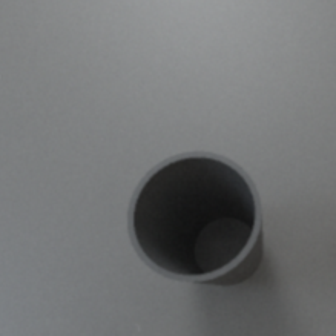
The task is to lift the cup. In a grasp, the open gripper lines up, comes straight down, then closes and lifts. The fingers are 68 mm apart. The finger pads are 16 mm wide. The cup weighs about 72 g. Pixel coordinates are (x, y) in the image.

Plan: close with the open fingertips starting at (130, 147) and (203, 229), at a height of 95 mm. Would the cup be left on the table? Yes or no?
No
